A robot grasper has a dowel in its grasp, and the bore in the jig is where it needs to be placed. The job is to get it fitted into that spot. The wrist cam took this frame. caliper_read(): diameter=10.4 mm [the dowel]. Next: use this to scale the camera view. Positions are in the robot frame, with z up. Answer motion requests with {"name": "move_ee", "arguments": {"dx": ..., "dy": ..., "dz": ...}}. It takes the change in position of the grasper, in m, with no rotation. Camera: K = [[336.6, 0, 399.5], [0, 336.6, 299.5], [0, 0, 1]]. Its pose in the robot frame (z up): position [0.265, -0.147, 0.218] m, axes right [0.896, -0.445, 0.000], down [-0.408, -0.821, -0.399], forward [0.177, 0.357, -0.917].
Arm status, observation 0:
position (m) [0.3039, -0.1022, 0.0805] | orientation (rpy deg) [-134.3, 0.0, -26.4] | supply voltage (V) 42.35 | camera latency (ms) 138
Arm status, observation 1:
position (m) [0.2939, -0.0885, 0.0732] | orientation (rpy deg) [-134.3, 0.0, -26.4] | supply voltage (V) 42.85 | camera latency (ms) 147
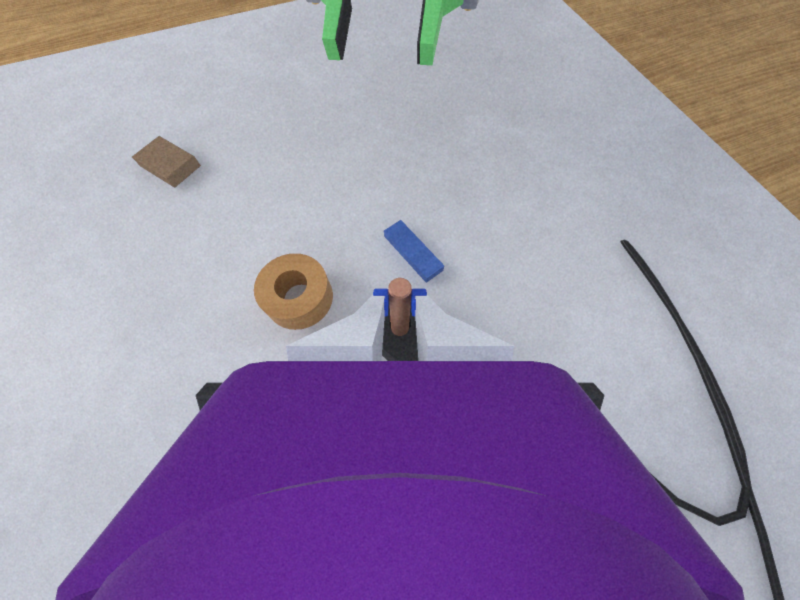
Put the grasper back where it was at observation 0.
{"name": "move_ee", "arguments": {"dx": 0.0100, "dy": -0.0137, "dz": 0.0073}}
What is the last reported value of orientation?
[-134.3, 0.0, -26.4]
